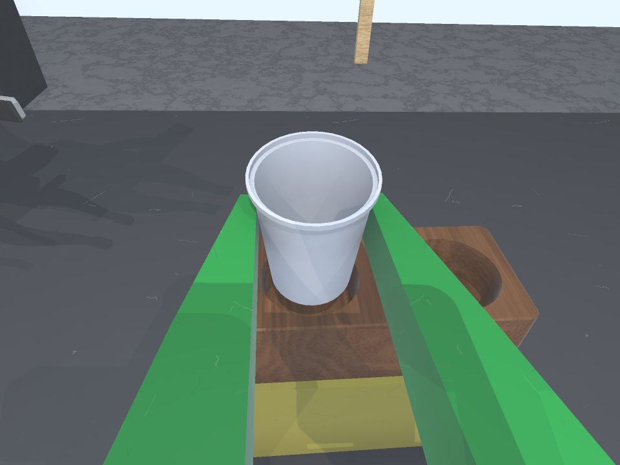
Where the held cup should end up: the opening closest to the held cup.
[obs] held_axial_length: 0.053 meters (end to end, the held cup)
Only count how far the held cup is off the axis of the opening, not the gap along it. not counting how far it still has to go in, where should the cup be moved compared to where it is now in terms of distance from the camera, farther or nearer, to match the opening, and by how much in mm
farther, 6.9 mm

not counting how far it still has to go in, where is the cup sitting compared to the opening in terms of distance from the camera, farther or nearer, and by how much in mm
nearer, 6.9 mm

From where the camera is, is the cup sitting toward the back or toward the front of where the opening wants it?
front

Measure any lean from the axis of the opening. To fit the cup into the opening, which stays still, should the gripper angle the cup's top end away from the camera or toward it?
Angle the top end 10 degrees away from the camera.
